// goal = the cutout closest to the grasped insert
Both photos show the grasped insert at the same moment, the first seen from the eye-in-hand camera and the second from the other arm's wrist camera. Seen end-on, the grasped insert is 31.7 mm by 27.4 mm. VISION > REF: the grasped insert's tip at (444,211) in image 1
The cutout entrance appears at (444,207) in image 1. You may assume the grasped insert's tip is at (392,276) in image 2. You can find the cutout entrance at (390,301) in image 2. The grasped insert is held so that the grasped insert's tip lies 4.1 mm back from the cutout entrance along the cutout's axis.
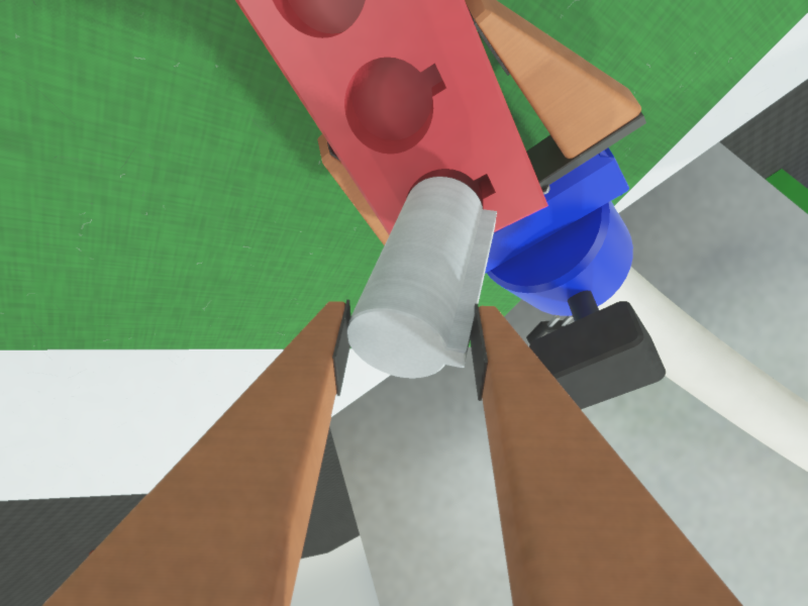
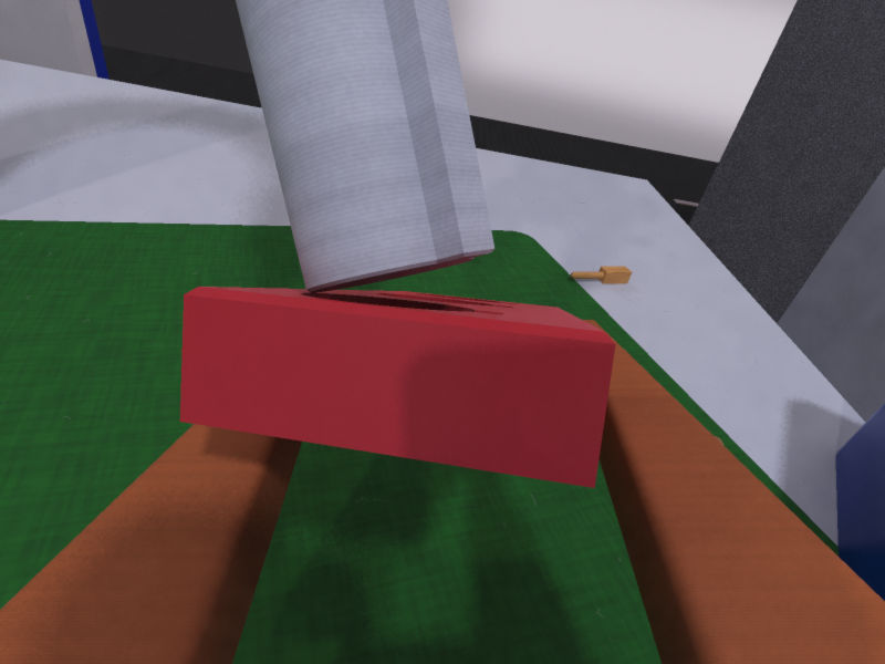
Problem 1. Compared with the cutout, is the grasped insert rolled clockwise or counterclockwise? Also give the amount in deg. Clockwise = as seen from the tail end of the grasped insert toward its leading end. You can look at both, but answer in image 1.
clockwise, 31°
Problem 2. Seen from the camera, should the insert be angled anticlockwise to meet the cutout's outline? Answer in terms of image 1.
Yes
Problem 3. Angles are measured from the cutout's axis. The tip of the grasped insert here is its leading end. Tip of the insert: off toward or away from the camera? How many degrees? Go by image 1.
Toward, 10°
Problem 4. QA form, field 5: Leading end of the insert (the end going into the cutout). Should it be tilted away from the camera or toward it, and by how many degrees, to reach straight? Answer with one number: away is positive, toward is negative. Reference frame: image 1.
10°
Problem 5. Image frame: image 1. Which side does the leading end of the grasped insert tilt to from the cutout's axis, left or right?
right
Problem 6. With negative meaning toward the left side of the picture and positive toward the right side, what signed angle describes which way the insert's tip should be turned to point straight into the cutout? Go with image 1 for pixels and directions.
-15°
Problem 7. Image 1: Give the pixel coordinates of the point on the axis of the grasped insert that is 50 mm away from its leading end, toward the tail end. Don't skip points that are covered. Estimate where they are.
(407,314)
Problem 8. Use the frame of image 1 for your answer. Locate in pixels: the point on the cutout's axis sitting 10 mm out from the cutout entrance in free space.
(445,219)
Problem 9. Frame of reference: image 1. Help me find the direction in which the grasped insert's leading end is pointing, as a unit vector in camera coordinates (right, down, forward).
[0.25, -0.72, 0.65]
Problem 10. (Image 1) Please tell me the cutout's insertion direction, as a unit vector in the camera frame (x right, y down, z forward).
[0.02, -0.59, 0.80]
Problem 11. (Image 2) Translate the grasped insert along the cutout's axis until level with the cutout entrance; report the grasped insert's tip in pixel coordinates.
(390,301)
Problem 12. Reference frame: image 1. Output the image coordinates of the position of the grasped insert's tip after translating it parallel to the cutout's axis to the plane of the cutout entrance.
(443,207)
